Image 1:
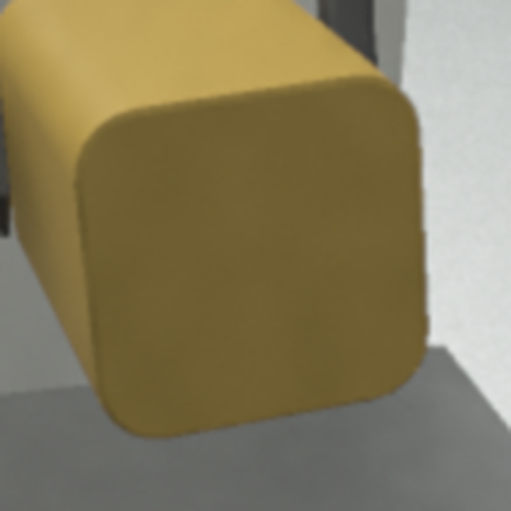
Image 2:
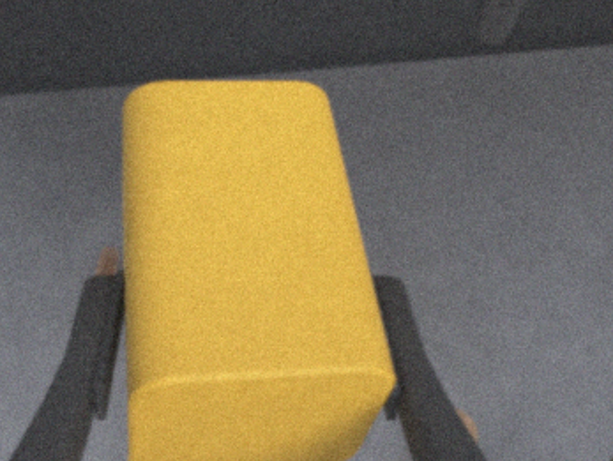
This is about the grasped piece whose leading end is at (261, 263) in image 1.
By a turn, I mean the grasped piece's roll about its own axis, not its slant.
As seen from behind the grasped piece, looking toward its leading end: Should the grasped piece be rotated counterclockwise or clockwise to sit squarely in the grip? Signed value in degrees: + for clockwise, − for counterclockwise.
-5

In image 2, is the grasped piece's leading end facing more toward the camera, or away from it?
Away

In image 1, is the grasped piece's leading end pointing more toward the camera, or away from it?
Toward
